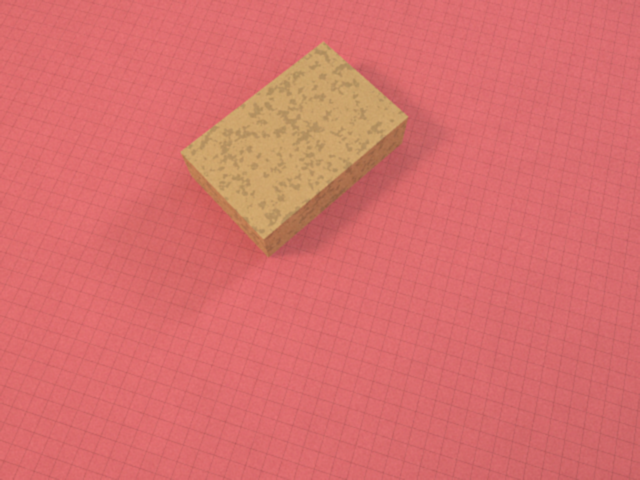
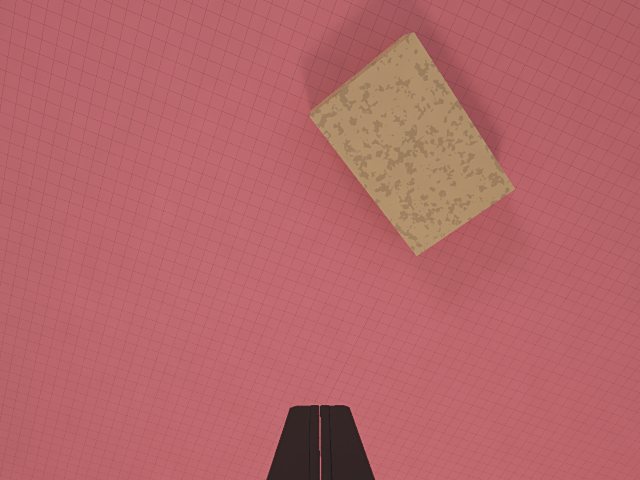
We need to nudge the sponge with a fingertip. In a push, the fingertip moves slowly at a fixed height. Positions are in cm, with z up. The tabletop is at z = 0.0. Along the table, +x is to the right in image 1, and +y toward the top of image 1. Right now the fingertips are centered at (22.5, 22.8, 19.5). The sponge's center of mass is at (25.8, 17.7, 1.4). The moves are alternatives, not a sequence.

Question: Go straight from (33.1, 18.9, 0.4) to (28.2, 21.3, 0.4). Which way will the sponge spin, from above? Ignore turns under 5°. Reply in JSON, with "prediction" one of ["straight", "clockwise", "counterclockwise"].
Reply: {"prediction": "counterclockwise"}

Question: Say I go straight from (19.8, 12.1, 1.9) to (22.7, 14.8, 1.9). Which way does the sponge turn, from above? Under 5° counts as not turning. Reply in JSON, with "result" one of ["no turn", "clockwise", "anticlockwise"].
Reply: {"result": "no turn"}

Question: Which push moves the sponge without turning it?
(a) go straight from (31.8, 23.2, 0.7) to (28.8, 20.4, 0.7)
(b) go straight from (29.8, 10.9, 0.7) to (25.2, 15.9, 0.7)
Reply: (a)

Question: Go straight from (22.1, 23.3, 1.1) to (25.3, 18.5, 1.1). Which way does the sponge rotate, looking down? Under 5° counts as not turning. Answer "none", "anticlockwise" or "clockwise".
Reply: none

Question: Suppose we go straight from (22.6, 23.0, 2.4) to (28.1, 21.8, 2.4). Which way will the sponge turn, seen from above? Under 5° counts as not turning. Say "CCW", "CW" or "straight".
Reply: CW

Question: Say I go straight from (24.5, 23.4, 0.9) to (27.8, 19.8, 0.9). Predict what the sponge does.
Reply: It slides, and turns clockwise by about 30° (seen from above).

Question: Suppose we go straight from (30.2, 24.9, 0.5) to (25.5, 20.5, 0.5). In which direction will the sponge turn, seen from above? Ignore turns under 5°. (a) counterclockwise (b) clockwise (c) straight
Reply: a
